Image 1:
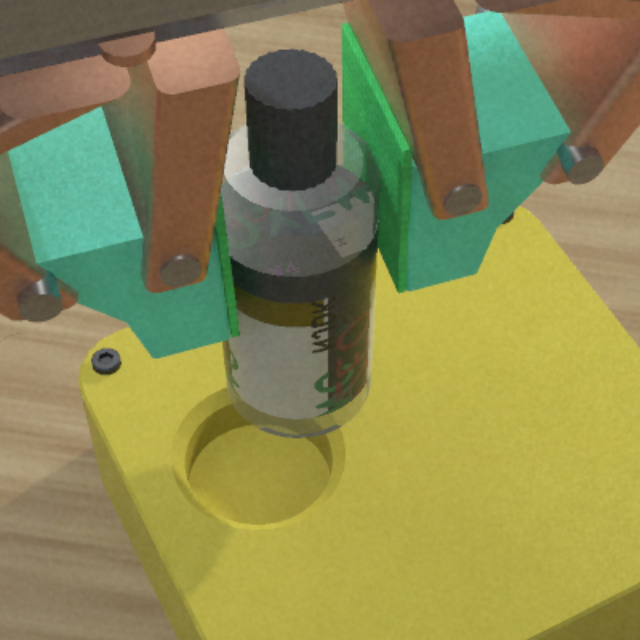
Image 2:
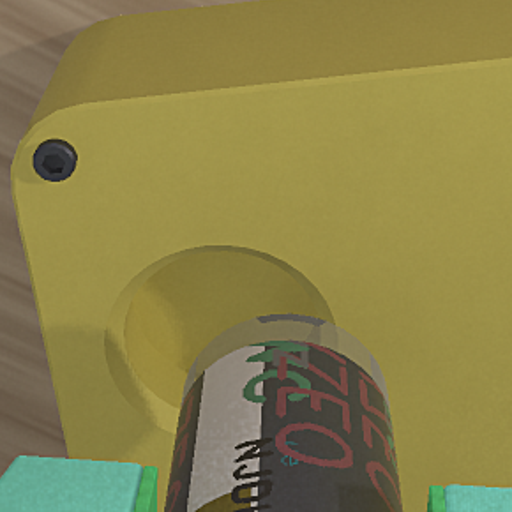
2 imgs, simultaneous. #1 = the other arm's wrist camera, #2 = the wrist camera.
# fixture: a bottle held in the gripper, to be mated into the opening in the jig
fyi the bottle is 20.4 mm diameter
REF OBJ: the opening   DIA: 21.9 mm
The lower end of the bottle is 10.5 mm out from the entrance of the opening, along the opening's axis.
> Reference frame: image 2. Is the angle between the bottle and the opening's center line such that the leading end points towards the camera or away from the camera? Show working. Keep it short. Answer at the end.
If it were straight, the bottle would be seen about 38° from end-on
It's seen about 35° from end-on
Its tail end leans 38 - 35 = 3° towards the camera, so its leading end points away from the camera
=> Away
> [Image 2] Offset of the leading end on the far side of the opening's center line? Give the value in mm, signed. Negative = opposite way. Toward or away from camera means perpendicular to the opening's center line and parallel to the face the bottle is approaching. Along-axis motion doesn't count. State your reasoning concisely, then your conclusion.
Image 2: leading end at (285, 392), opening at (221, 347)
Image 1: leading end at (299, 387), opening at (258, 453)
Let g be the gap along the axis, d the offset away from image 2's camera, and s the offset to the right in image 2
s ≈ 6.9 mm
In image 2 it looks 3.8 mm out along the axis: 0.59 g + 0.81 d - 0.04 s = 3.8
In image 1 it looks 9.1 mm out along the axis: 0.53 g - 0.83 d + 0.2 s = 9.1
Solving: g = 10.5 mm, d = -2.6 mm
=> -2.6
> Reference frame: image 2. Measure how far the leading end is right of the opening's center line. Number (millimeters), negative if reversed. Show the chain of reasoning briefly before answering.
Leading end at (285, 392), opening at (221, 347)
Gap along the axis ≈ 10.5 mm
Pushed straight in, it lands at (286, 329)
Its miss has a component of 63.6 px right
Scale that way ≈ 9.15 px/mm
Offset = 63.6 / 9.15 = 7.0 mm
=> 7.0
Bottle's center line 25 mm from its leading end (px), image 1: (296, 269)
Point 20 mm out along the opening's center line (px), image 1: (255, 375)
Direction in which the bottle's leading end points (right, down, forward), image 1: [-0.04, 0.61, 0.79]
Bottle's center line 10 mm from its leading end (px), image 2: (284, 458)
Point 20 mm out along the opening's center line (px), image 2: (209, 479)
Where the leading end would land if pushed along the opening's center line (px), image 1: (298, 427)
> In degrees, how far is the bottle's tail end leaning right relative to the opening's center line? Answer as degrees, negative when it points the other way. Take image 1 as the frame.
-1
